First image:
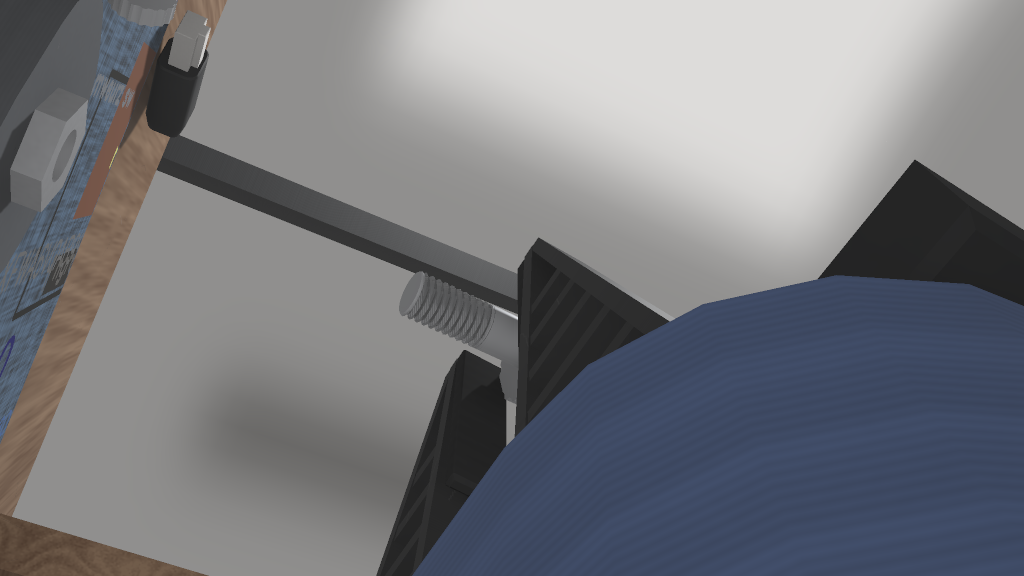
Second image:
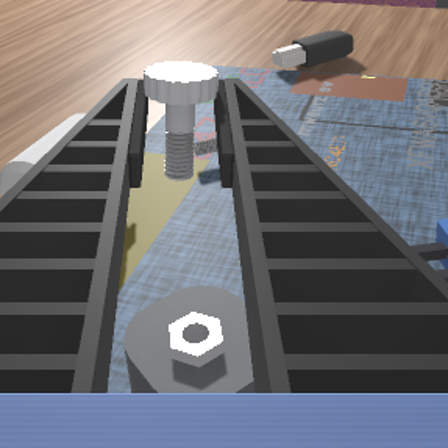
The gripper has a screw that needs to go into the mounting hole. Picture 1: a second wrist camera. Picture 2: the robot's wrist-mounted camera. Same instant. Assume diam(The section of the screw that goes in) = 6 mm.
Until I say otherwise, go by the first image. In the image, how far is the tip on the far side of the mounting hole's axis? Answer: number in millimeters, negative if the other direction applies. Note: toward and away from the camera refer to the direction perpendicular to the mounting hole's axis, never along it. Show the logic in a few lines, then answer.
The first image: tip at (410, 292), mounting hole at (64, 155)
The second image: tip at (179, 174), mounting hole at (195, 333)
Let g be the gap along the axis, d the offset away from the first image's camera, and s the offset downward in the first image
s ≈ 0.1 mm
In the first image it looks 40.4 mm out along the axis: 0.98 g + 0.18 d = 40.4
In the second image it looks 0.0 mm across the axis (right is positive): 0.5 d + 0.87 s = 0.0
Solving: g = 41.3 mm, d = -0.2 mm
=> -0.2

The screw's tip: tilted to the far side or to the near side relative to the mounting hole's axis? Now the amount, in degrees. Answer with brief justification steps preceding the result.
If it were straight, the screw would be seen about 99° from end-on
It's seen about 107° from end-on
Its back end leans 107 - 99 = 8° to the far side, so its tip points to the near side
=> 8 degrees to the near side
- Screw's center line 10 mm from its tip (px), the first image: (480, 325)
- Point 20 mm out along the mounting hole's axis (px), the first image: (240, 225)
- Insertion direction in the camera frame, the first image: [-0.90, -0.36, -0.25]
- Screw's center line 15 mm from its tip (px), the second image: (180, 104)
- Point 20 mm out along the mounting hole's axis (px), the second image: (187, 260)
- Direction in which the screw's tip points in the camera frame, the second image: [-0.02, 0.96, 0.28]
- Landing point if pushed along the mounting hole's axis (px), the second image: (195, 333)
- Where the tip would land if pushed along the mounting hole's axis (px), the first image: (64, 156)

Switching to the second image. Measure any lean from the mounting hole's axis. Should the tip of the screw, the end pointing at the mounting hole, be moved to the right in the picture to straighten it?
Yes

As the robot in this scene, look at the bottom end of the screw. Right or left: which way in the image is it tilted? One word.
left

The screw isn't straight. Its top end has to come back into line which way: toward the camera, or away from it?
toward

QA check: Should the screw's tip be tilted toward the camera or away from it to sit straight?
The tip should be tilted 5° away from the camera.
